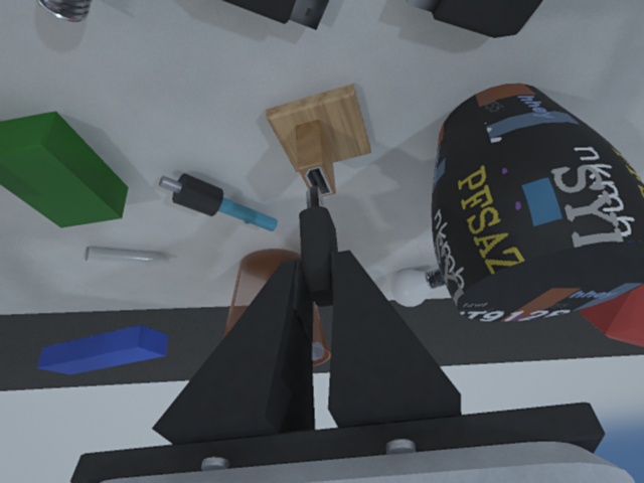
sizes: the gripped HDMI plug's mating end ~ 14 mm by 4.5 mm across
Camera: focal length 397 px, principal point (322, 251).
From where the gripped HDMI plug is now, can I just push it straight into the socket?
No. Roll the gripped HDMI plug 3° anticlockwise, as seen from its tail end. Shift the gripped HDMI plug 0.11 cm to the right and 0.51 cm further from the camera. Then push it straight in.
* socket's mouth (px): (317, 182)
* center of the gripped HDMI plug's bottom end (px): (316, 198)
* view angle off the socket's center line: 51°
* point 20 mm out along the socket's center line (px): (322, 229)
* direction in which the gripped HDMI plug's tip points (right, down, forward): [-0.07, -0.87, 0.48]
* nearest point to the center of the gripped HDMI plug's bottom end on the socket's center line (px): (320, 207)
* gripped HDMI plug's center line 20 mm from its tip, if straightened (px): (320, 250)
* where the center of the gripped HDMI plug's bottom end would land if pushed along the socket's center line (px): (314, 173)
